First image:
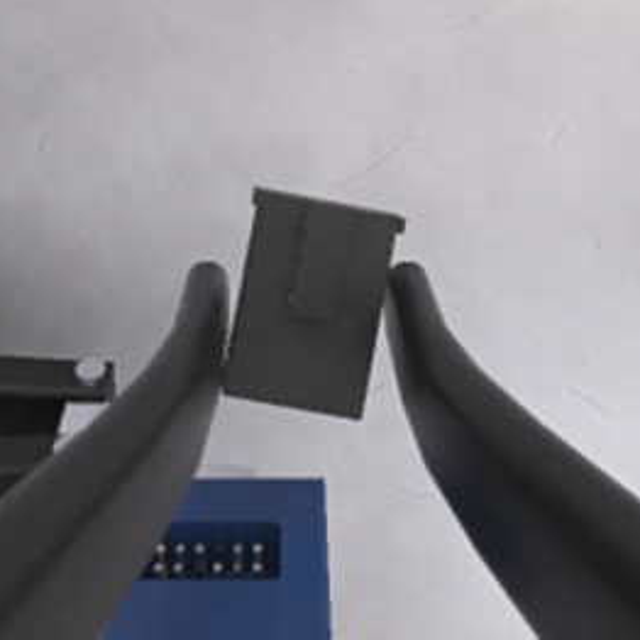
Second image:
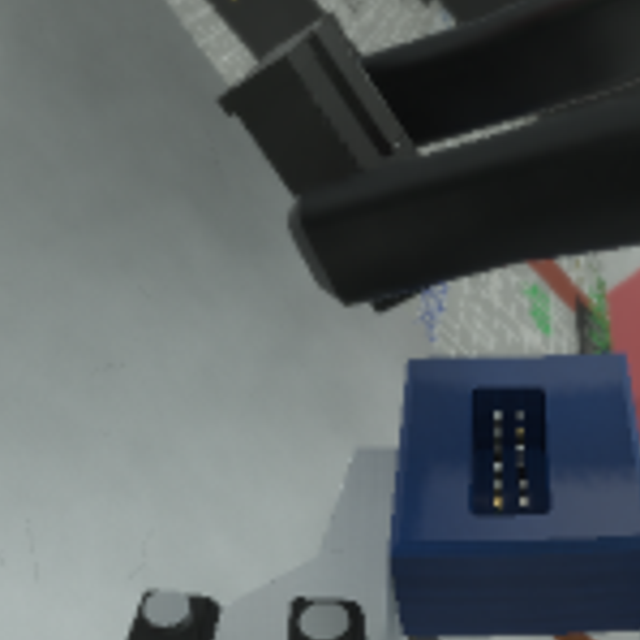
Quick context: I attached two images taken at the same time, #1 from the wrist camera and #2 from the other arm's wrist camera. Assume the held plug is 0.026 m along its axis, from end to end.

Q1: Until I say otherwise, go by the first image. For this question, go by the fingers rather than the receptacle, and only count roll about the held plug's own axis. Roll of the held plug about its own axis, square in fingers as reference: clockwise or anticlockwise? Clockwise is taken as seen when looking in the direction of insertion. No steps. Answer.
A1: Anticlockwise
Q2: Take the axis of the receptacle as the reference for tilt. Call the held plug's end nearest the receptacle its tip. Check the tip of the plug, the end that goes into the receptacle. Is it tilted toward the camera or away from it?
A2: Toward the camera
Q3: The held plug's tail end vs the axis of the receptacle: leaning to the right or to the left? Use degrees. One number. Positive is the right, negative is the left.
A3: 13.0
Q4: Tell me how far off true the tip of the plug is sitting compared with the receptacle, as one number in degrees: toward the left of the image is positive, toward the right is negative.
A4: 13.0°
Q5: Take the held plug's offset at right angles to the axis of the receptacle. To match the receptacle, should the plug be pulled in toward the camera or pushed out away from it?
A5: Pulled in
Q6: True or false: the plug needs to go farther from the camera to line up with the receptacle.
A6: False
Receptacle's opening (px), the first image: (208, 550)
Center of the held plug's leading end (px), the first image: (289, 400)
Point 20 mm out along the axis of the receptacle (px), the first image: (201, 438)
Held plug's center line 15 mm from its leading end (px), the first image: (312, 282)
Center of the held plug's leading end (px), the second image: (420, 260)
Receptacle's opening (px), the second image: (509, 447)
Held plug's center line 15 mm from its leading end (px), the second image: (337, 140)
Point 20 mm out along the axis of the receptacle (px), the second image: (504, 299)
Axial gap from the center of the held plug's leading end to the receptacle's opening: 17.0 mm
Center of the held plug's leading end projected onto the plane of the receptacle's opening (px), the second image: (431, 380)
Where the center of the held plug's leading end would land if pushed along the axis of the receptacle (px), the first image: (289, 491)
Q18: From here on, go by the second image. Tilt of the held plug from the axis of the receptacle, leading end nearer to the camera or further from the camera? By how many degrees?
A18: Nearer, 15.1°
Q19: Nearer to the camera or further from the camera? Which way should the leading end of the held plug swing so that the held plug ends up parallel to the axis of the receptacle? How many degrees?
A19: Further, 15.1°
